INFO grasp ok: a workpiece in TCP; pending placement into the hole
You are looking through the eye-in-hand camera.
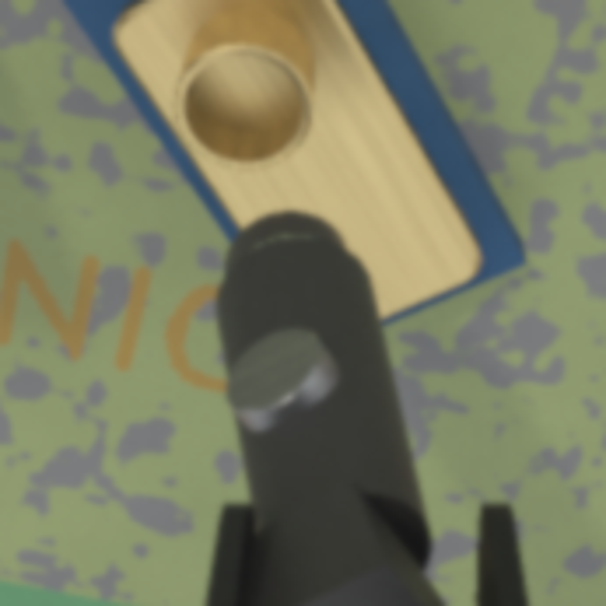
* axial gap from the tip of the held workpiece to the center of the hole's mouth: 23.7 mm
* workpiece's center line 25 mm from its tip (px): [314, 395]
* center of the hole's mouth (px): [243, 110]
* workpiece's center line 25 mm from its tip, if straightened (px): [274, 392]
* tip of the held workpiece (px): [286, 260]
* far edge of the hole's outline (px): [237, 161]

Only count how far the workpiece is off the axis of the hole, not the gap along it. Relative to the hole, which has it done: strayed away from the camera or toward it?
away

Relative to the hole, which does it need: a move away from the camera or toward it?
toward
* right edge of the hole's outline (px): [302, 118]
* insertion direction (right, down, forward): [0.00, -0.53, 0.85]
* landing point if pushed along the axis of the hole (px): [295, 163]

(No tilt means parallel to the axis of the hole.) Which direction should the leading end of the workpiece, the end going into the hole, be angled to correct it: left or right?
right

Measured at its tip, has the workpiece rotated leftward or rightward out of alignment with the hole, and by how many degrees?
Leftward, 10°
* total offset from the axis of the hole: 10.2 mm
